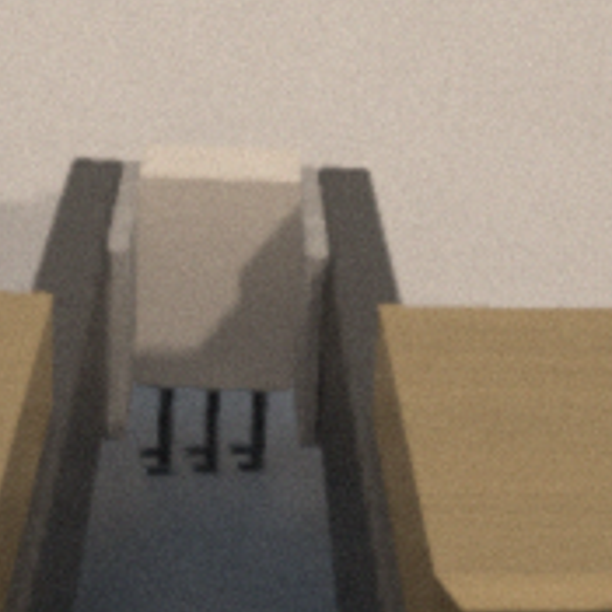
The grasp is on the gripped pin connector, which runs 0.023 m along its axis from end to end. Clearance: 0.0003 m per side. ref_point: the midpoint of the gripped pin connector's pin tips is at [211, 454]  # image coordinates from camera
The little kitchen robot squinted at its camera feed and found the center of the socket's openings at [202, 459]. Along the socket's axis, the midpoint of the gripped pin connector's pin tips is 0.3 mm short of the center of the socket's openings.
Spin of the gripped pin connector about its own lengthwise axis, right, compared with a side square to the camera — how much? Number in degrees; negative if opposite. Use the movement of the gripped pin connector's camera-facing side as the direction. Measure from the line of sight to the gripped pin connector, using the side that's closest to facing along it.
0.0
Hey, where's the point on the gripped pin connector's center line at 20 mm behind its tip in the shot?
[219, 205]
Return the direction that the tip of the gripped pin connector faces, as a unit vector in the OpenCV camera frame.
[-0.04, 0.98, 0.17]
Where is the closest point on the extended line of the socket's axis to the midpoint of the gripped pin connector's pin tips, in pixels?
[202, 456]
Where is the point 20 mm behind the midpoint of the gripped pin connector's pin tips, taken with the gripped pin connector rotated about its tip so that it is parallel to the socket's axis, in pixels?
[216, 202]
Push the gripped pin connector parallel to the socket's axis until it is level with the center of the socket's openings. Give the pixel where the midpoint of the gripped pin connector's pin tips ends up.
[210, 458]
